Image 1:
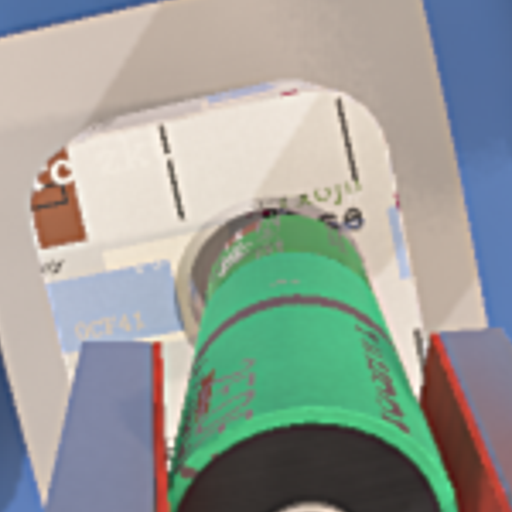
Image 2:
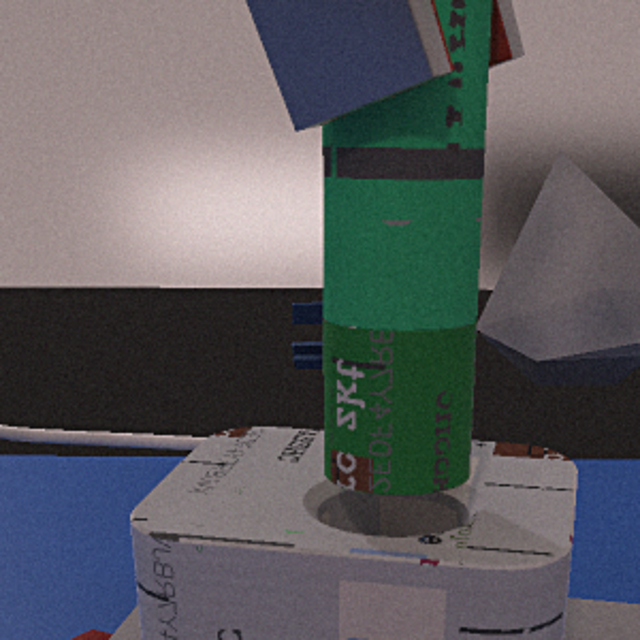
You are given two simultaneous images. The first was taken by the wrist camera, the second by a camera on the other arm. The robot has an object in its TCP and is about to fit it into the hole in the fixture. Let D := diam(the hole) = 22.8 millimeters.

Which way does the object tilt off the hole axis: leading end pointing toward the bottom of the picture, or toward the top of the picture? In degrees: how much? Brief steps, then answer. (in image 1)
Leading end at x=287, y=291
50 mm back along its center line: x=299, y=437
If it were straight, that would be at x=339, y=422
The difference has a component of 13.8 px toward the bottom of the picture
At about 10.61 px/mm, that's 13.8 / 10.61 = 1.3 mm
Its back end leans asin(1.3 / 50) = 1° that way, so its leading end points toward the top of the picture
So: Up, 1°
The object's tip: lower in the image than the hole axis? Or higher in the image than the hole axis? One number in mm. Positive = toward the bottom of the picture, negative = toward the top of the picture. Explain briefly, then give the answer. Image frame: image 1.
Leading end at x=287, y=291, hole at x=271, y=292
Gap along the axis ≈ 4.8 mm
Pushed straight in, it lands at x=284, y=283
Its miss has a component of 8.4 px toward the top of the picture
Scale that way ≈ 7.05 px/mm
Offset = 8.4 / 7.05 = 1.2 mm
So: -1.2
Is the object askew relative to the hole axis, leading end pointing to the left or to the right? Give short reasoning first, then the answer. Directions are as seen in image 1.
Leading end at x=287, y=291
50 mm back along its center line: x=299, y=437
If it were straight, that would be at x=339, y=422
The difference has a component of 38.5 px to the left
At about 11.53 px/mm, that's 38.5 / 11.53 = 3.3 mm
Its back end leans asin(3.3 / 50) = 4° that way, so its leading end points to the right
So: Right
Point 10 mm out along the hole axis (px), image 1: x=277, y=310
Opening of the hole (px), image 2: x=393, y=500
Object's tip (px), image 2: x=396, y=475
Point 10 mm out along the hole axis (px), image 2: x=394, y=436
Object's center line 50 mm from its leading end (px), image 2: x=404, y=97
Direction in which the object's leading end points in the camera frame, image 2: [-0.01, 0.93, 0.37]
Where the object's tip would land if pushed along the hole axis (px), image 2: x=396, y=506
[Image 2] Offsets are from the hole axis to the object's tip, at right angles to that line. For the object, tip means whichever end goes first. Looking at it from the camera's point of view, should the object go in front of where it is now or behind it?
behind
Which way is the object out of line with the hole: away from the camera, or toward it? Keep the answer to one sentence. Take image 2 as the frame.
It is out of line toward the camera.
